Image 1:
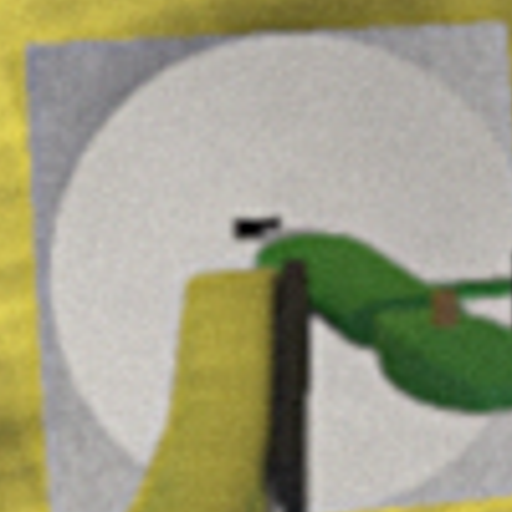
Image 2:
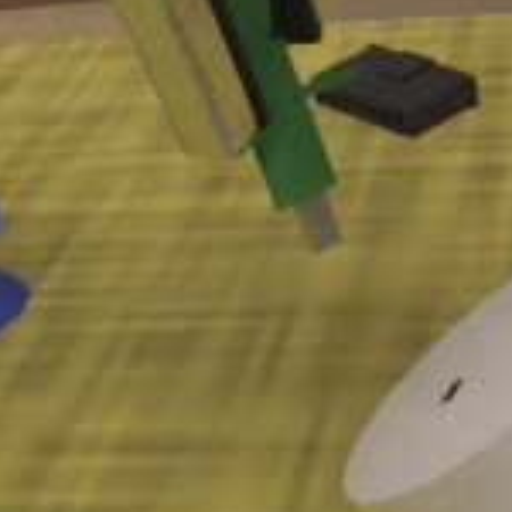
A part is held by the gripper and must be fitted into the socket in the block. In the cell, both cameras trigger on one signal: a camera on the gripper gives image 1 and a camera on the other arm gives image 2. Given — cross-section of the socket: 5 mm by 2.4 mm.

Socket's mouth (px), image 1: [256, 229]
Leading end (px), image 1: [285, 236]
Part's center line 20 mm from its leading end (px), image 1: [377, 303]
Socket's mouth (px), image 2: [452, 391]
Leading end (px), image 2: [327, 247]
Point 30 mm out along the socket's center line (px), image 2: [292, 219]
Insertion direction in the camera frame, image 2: [0.64, 0.71, 0.30]
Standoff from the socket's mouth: 25 mm
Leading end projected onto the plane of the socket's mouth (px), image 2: [458, 387]
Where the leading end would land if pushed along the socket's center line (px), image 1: [257, 240]
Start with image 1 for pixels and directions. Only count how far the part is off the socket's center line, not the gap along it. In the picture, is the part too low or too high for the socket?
It's too low in the picture.
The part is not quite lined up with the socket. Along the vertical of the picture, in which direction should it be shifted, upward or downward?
Upward
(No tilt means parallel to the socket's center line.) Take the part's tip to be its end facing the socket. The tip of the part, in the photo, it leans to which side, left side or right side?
left
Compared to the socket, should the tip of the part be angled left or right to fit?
Right.
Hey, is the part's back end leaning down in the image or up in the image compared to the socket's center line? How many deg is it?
16° down
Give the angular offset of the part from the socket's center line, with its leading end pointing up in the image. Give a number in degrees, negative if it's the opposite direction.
16
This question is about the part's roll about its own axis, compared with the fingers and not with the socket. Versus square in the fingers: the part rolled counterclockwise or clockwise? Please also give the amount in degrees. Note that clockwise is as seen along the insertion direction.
Can't tell exactly from this view: probably between 22° clockwise and 7° counterclockwise. I'd look again from closer, or from another side.
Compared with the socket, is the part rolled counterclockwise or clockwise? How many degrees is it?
Can't tell exactly from this view: somewhere between 21° clockwise and 8° counterclockwise. A closer look or another angle would help.
